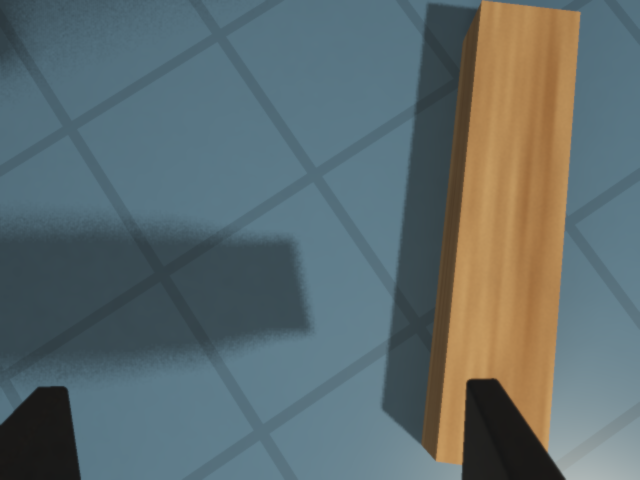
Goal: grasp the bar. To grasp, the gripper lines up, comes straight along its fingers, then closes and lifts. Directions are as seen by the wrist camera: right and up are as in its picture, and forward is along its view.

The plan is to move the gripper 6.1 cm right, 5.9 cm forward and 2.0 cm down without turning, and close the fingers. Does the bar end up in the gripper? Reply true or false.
true

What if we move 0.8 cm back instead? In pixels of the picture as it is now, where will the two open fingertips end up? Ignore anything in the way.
[57, 463] and [474, 456]

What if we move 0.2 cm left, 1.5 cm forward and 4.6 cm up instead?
[93, 186] and [434, 179]
